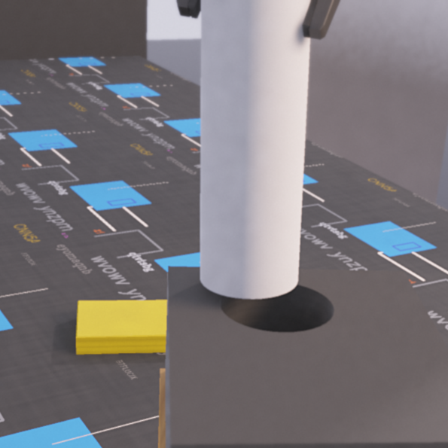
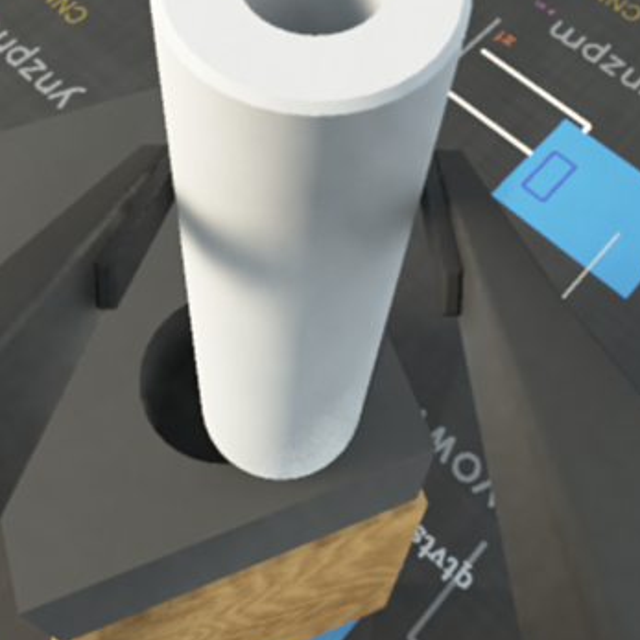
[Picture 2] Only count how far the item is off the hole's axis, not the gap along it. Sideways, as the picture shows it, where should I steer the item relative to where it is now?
Further left

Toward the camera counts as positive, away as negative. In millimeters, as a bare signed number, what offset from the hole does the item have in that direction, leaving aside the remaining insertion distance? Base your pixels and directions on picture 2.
6.9

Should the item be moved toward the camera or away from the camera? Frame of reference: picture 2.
away from the camera

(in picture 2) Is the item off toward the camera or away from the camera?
toward the camera

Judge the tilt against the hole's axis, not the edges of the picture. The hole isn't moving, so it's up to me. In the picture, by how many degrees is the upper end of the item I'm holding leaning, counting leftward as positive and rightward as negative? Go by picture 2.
-2°
